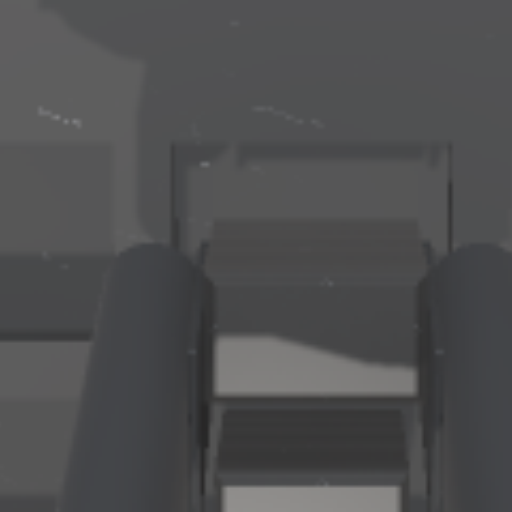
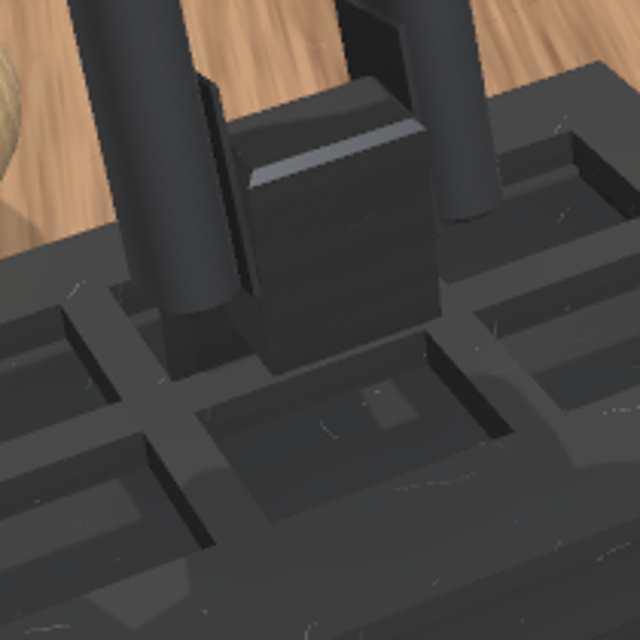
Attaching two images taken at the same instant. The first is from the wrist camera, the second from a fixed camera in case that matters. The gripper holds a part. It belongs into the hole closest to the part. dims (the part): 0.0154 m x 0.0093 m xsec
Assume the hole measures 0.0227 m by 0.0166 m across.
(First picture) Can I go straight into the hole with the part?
Yes. It's lined up and straight, so guide it straight in.
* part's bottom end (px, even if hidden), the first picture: [315, 277]
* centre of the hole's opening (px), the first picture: [312, 243]
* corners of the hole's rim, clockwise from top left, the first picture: [172, 142], [452, 142], [450, 342], [174, 342]
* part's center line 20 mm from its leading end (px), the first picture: [315, 339]
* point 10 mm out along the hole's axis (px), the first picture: [312, 268]
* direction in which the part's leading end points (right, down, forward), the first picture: [0.00, -0.16, 0.99]
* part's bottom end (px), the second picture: [334, 324]
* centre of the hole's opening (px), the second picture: [351, 422]
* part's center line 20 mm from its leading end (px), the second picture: [312, 123]
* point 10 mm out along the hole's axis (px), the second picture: [341, 328]
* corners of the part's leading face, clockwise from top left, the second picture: [241, 326], [387, 275], [428, 322], [278, 375]
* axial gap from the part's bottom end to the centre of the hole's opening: 10 mm
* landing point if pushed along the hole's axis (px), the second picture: [345, 418]
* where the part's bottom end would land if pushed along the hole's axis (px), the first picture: [315, 251]
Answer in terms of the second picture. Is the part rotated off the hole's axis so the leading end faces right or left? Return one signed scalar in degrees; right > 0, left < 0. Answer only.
0
